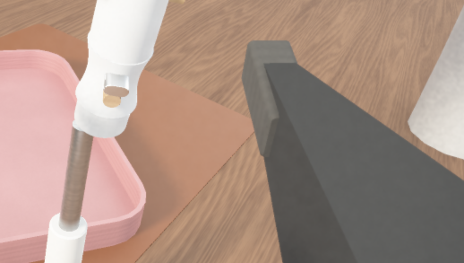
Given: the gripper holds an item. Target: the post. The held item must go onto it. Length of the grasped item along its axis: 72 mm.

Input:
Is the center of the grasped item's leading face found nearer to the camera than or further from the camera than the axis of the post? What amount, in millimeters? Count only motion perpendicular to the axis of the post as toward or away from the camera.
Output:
nearer, 1.0 mm
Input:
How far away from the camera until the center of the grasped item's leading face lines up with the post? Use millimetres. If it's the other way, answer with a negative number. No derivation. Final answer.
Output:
1.0
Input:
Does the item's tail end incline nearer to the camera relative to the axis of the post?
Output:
yes
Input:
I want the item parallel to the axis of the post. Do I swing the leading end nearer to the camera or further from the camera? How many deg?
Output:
nearer, 10°
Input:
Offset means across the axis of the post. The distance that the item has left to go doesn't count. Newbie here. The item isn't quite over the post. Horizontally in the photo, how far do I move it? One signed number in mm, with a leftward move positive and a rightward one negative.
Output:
+4.7 mm
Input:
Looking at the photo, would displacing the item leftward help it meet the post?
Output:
Yes
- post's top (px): [83, 124]
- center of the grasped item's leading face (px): [100, 119]
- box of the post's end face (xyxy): [72, 118, 95, 131]
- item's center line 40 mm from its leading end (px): [129, 10]
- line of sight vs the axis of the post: 56°
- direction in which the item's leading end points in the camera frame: [-0.23, 0.74, 0.63]
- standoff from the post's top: 3.7 mm
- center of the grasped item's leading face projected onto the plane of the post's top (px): [98, 128]
